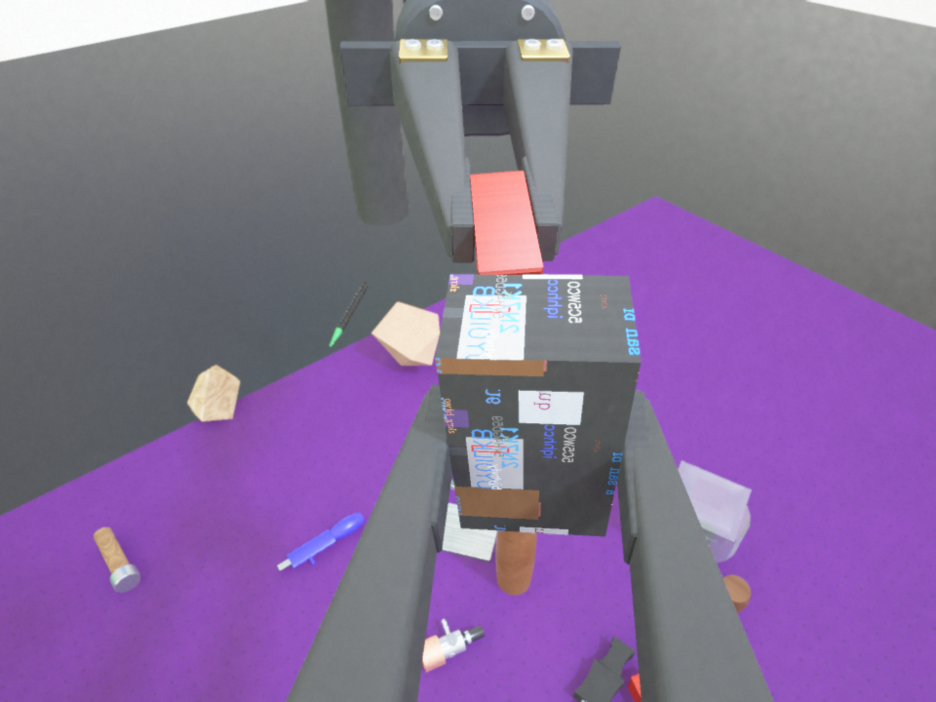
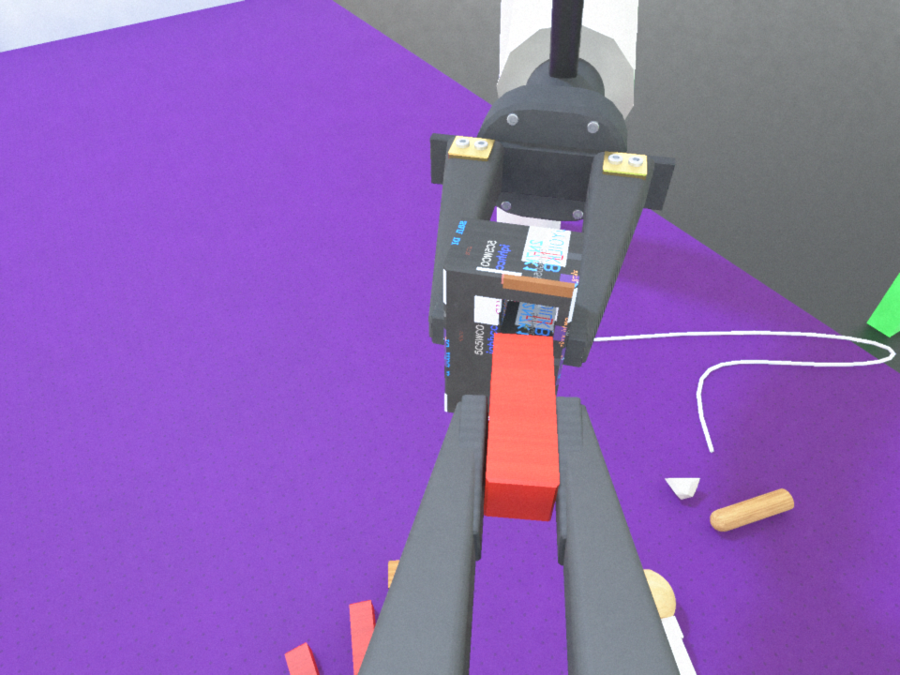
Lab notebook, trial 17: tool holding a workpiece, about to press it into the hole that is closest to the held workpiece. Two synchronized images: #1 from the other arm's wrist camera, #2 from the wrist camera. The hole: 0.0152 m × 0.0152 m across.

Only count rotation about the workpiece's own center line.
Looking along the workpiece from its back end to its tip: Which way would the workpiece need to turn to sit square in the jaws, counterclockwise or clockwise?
Counterclockwise
